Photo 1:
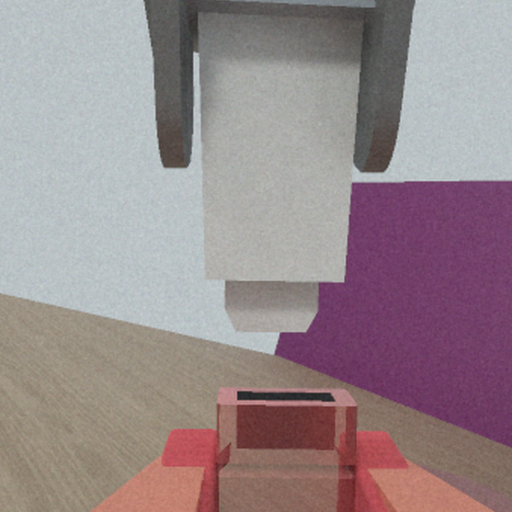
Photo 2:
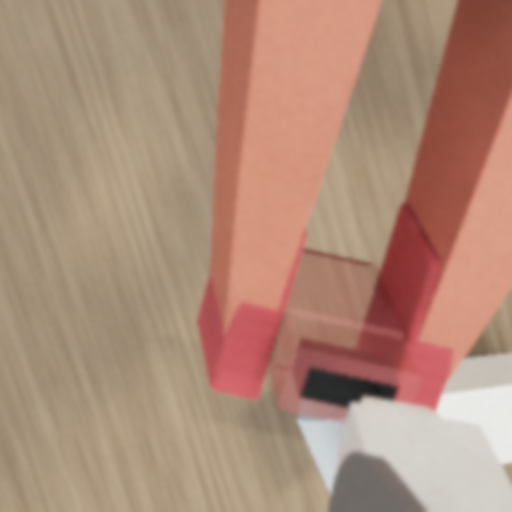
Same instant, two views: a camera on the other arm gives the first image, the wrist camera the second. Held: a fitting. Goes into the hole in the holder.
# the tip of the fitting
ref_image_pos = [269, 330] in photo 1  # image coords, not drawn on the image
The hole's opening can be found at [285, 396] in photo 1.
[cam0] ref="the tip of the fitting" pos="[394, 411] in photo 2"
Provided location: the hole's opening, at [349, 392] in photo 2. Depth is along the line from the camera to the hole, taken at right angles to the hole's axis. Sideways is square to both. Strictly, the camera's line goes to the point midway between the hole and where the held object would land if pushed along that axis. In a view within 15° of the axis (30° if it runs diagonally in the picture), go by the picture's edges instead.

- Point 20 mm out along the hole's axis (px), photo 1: [289, 217]
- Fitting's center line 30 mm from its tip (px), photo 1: [276, 36]
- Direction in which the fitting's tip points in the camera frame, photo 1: [-0.02, 1.00, 0.08]
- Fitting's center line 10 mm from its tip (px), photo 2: [417, 476]
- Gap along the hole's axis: 7.9 mm
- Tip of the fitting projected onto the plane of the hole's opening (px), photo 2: [377, 365]
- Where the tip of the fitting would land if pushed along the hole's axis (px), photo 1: [268, 405]
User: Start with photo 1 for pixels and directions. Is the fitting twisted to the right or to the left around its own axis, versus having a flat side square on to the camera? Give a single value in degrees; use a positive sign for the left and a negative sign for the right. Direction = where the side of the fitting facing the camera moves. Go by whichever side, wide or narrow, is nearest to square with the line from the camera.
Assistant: -6
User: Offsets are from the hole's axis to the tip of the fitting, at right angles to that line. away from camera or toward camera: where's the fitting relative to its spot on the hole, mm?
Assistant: toward camera, 4.5 mm
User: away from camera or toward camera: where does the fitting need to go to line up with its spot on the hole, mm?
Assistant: away from camera, 4.5 mm
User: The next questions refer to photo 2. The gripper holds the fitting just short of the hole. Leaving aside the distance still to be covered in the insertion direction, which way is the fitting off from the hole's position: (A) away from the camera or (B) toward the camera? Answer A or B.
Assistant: B
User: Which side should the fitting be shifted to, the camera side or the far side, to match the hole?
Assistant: The far side, 2.6 mm.
